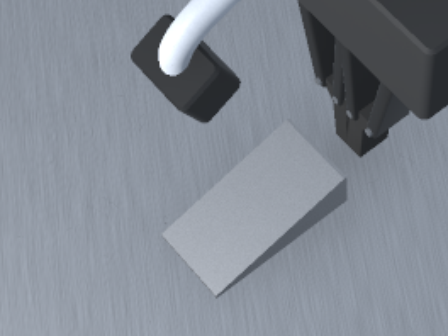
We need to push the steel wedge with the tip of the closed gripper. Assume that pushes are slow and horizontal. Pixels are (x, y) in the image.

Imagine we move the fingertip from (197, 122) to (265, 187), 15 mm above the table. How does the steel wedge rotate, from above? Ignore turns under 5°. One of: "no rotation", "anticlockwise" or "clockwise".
no rotation
